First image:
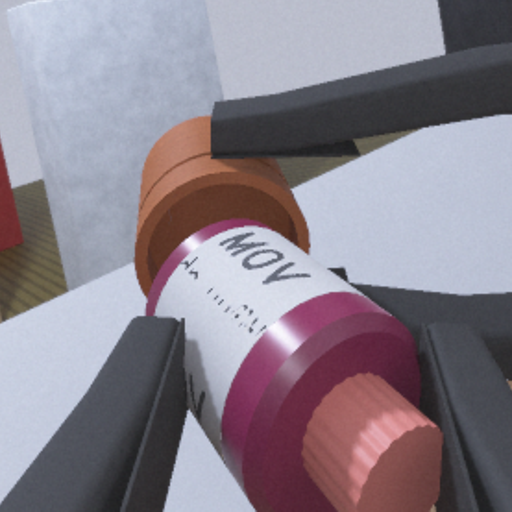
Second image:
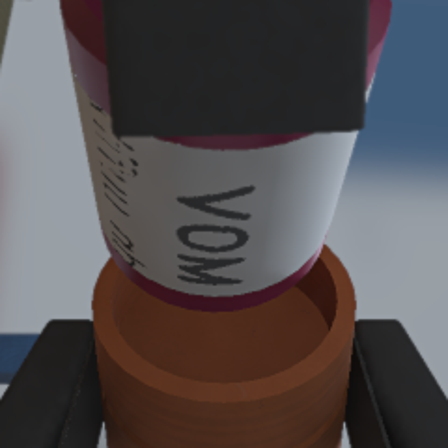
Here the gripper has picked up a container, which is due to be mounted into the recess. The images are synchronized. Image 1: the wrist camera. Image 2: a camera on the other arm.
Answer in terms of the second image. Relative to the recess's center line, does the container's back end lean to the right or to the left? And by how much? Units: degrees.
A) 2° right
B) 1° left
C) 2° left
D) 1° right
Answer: A
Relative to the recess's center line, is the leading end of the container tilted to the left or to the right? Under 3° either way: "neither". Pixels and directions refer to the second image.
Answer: neither
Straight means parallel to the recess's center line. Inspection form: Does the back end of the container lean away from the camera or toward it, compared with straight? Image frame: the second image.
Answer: The back end leans 21° toward the camera.
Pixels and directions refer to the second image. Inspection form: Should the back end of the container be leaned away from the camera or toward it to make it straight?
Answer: The back end should be leaned 21° away from the camera.
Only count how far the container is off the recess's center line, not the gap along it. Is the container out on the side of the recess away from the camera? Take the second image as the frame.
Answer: Yes
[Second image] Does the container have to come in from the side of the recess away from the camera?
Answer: Yes
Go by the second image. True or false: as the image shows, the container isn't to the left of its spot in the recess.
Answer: False
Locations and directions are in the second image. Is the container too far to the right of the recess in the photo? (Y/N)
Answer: N
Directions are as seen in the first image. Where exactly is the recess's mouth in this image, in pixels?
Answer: x=224, y=254
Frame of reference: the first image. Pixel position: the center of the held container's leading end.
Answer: x=219, y=293
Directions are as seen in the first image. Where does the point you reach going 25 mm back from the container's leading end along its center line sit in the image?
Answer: x=283, y=359
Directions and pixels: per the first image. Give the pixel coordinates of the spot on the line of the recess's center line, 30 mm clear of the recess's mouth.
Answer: x=240, y=339
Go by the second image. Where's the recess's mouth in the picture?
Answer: x=224, y=287
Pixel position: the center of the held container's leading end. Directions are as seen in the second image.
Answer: x=214, y=209
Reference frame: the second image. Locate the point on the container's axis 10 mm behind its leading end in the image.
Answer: x=216, y=168
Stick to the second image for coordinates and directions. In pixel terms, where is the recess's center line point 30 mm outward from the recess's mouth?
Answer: x=224, y=112
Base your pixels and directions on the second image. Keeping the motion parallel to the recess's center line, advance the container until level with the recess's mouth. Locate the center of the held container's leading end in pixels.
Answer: x=215, y=276
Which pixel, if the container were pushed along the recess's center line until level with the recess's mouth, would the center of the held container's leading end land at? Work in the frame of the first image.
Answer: x=214, y=260
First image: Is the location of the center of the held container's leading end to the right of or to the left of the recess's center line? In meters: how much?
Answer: 0.0025 m left
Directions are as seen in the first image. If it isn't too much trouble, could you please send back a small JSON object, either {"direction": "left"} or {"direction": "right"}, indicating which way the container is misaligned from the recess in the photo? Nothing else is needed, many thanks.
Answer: {"direction": "left"}
